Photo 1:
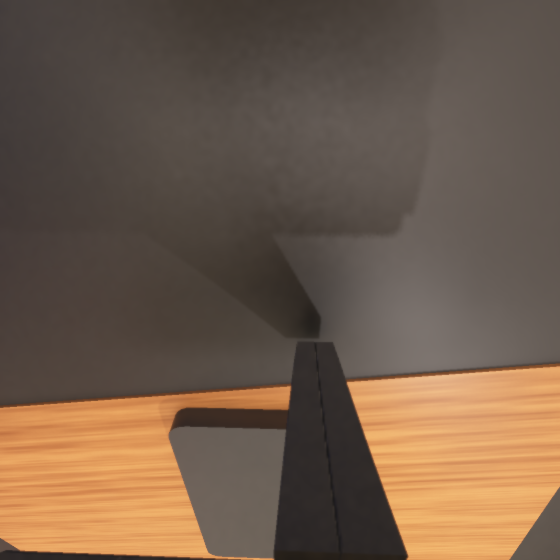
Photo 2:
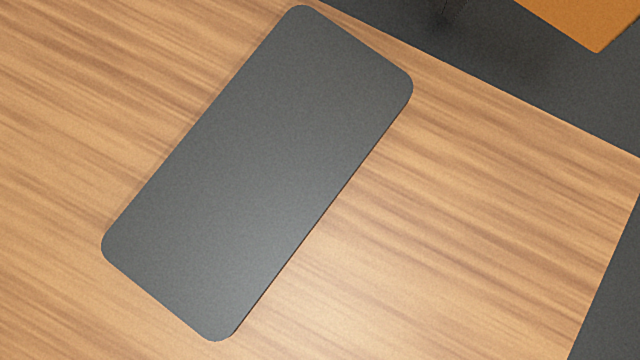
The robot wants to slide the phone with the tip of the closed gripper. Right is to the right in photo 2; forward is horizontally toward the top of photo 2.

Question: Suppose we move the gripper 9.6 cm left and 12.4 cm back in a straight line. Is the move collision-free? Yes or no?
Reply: No
